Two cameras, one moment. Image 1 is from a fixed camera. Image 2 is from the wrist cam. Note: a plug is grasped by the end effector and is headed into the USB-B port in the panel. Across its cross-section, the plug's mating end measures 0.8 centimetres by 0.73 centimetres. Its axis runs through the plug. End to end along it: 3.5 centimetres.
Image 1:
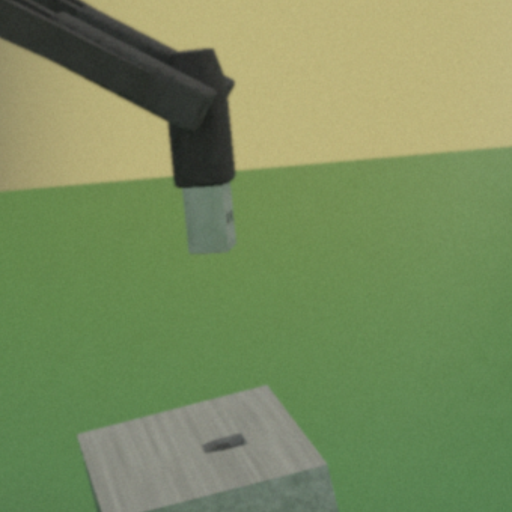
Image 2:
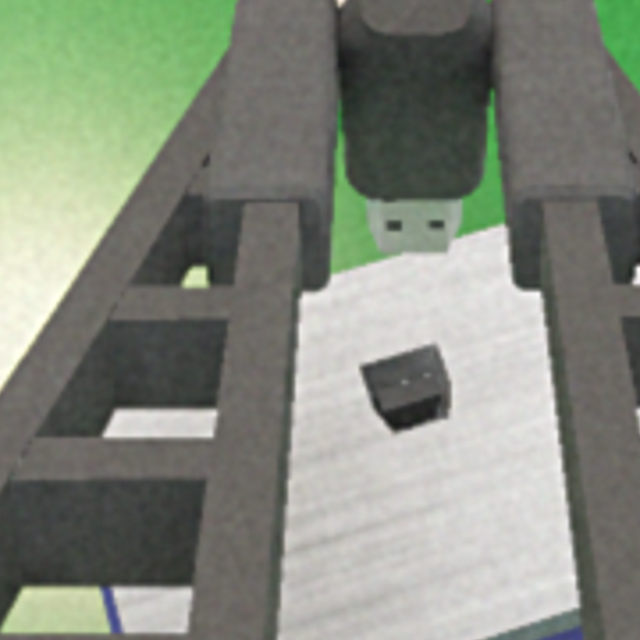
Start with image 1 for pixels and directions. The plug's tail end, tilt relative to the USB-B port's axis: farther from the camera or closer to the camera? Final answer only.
farther
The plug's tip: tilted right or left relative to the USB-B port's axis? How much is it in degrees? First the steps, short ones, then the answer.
Tip at [212, 249]
30 mm back along its center line: [195, 81]
If it were straight, that would be at [171, 85]
The difference has a component of 23.7 px right
At about 5.77 px/mm, that's 23.7 / 5.77 = 4.1 mm
Its tail end leans asin(4.1 / 30) = 8° that way, so its tip points left
=> 8° left
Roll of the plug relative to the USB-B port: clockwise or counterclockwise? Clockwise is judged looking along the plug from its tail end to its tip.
clockwise
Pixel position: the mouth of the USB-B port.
[223, 443]
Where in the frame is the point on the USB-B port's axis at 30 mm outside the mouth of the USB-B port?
[184, 284]
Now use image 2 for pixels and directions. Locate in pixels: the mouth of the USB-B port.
[409, 389]
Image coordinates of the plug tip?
[414, 216]
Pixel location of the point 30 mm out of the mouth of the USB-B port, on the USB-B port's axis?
[433, 300]
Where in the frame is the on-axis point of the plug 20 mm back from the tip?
[414, 99]
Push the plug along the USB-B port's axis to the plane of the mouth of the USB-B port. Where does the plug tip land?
[390, 331]
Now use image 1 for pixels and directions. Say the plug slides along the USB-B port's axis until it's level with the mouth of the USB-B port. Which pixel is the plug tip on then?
[257, 434]
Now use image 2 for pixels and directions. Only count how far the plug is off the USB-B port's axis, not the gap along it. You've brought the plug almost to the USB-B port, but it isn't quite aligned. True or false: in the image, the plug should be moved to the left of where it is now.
False
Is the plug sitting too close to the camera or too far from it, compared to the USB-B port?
Too far
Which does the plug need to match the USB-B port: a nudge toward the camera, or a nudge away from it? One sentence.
It needs a nudge toward the camera.
